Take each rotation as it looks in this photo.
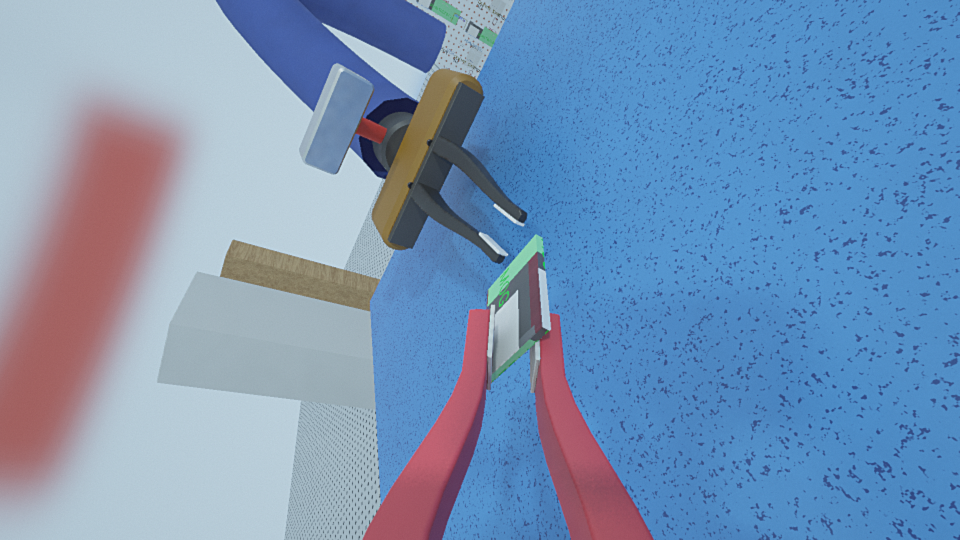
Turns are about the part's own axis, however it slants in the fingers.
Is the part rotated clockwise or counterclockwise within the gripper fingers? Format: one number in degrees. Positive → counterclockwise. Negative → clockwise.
-31
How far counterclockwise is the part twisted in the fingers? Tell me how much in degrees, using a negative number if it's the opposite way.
-31
